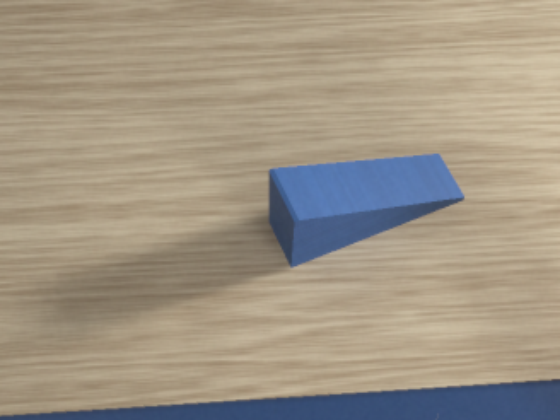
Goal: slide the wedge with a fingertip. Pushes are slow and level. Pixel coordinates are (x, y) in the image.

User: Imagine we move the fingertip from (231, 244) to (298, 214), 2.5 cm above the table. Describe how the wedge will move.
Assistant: It slides along with almost no turn.
